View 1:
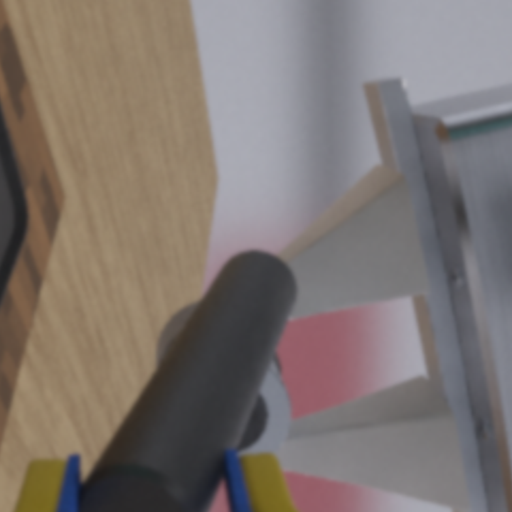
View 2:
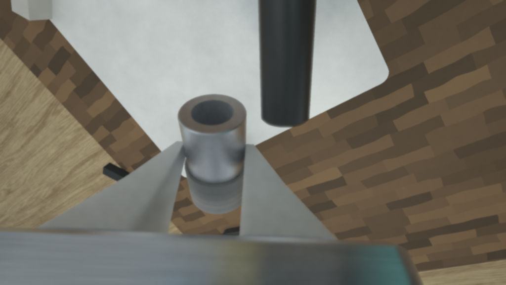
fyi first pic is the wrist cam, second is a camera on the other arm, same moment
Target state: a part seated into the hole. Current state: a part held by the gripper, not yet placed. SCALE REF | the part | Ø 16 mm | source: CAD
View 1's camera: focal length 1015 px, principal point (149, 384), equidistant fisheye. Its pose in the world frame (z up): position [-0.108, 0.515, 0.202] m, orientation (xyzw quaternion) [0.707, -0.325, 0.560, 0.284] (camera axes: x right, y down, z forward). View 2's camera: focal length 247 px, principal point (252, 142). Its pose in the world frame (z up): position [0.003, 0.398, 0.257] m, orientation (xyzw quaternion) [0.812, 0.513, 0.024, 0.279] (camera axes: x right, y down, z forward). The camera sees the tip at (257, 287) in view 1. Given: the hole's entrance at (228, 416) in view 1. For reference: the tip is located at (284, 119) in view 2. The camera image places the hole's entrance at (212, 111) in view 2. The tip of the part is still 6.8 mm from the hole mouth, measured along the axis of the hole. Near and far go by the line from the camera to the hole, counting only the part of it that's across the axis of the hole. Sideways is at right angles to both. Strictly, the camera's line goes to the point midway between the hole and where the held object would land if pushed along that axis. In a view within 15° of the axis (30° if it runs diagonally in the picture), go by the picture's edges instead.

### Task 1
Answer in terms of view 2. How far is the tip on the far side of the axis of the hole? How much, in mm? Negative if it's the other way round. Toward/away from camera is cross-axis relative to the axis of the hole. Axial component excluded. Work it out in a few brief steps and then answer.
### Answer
View 2: tip at (284, 119), hole at (212, 111)
View 1: tip at (257, 287), hole at (228, 416)
Let g be the gap along the axis, d the offset away from view 2's camera, and s the offset to the right in view 2
s ≈ 26.2 mm
In view 2 it looks -4.3 mm out along the axis: 0.81 g + 0.58 d - 0.1 s = -4.3
In view 1 it looks 11.5 mm across the axis (right is positive): -1.0 d - 0.05 s = 11.5
Solving: g = 7.1 mm, d = -12.8 mm
Answer: -12.8
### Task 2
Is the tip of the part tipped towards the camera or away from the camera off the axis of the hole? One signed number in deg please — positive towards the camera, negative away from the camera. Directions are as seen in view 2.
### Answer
18
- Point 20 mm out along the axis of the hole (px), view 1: (236, 449)
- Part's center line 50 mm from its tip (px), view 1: (199, 399)
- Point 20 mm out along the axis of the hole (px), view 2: (208, 63)
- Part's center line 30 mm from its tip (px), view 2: (286, 20)
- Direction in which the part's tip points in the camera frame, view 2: [0.04, 0.91, 0.42]
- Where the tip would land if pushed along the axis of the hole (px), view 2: (282, 135)
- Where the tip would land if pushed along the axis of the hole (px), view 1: (254, 280)
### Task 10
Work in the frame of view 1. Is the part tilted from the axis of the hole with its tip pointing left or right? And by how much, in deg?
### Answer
Right, 18°
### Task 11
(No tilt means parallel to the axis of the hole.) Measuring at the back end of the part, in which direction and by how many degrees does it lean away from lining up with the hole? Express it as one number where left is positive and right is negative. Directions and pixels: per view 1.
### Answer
+18°
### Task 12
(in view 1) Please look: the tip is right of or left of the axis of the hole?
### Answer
Right
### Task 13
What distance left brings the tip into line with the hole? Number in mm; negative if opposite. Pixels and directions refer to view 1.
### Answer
14.2
